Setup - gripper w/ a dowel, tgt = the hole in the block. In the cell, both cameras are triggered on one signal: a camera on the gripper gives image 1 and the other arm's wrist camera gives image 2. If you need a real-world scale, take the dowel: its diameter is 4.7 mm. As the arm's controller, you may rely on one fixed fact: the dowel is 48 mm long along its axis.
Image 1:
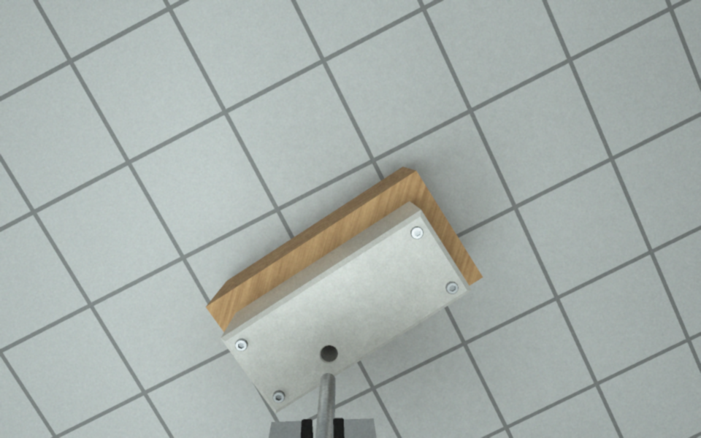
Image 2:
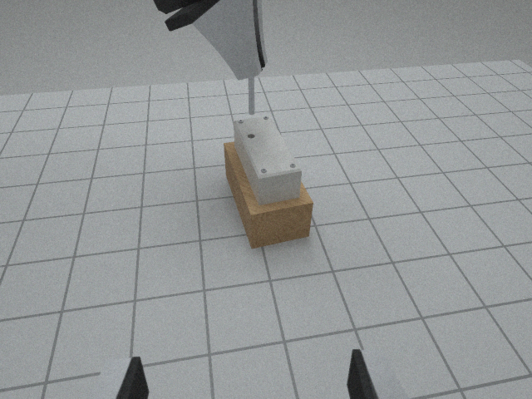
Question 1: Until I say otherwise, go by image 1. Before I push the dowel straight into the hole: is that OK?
No. Shift the dowel 0.7 mm away from the viewer. Then guide it straight in.
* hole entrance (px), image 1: (329, 354)
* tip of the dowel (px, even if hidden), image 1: (328, 379)
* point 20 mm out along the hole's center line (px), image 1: (328, 380)
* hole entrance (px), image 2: (251, 135)
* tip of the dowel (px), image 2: (251, 114)
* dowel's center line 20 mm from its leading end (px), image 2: (251, 90)
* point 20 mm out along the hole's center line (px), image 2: (250, 114)
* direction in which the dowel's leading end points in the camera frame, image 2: [-0.02, 0.75, 0.66]
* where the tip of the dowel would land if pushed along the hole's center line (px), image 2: (252, 136)
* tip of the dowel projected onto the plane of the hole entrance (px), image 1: (328, 352)
